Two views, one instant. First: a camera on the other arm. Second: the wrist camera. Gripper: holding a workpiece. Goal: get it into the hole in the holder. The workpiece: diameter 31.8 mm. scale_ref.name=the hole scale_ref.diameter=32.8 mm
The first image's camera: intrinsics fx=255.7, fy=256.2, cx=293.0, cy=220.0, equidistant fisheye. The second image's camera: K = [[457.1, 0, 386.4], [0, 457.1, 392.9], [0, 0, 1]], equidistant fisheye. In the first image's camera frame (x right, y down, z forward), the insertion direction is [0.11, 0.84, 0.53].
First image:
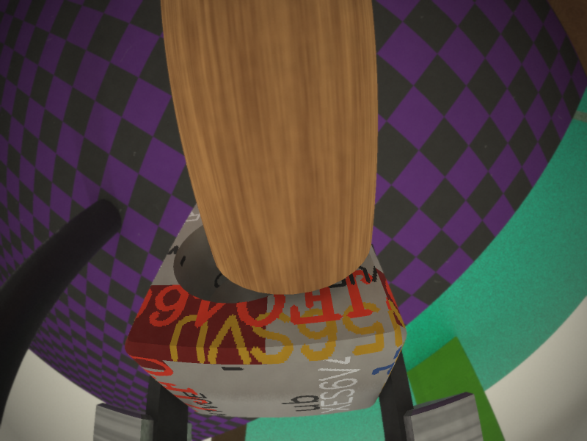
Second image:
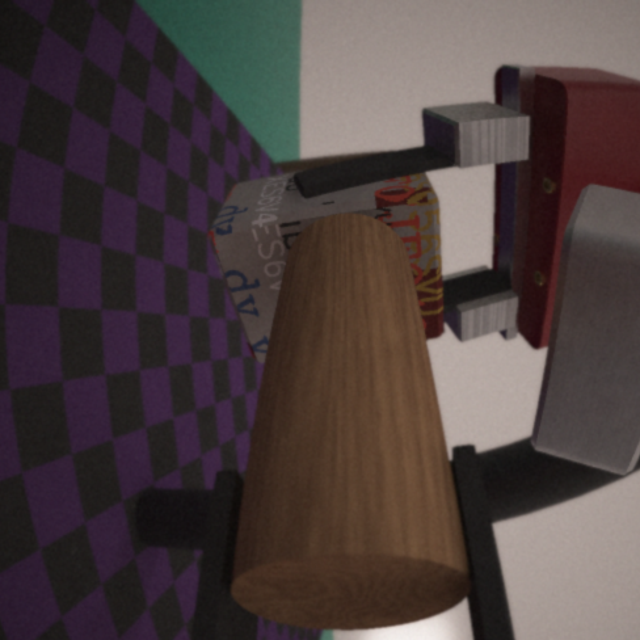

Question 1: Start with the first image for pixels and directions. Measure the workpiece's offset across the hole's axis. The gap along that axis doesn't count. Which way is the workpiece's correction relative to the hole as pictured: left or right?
Left
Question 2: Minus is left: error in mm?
10 mm
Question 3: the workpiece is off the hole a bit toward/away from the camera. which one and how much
toward, 4 mm
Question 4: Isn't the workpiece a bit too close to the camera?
Yes
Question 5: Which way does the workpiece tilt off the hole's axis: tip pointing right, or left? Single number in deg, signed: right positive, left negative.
-1
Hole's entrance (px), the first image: (243, 244)
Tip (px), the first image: (291, 235)
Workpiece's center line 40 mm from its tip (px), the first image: (267, 18)
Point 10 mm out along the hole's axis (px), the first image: (233, 204)
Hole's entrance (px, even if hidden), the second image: (346, 298)
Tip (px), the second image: (348, 269)
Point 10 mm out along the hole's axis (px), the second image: (346, 320)
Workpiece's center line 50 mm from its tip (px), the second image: (347, 417)
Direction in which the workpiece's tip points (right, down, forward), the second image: [-0.06, -0.72, 0.70]
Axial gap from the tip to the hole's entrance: 3 mm
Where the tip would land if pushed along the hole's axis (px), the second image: (347, 264)
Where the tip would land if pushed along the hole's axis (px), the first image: (292, 246)
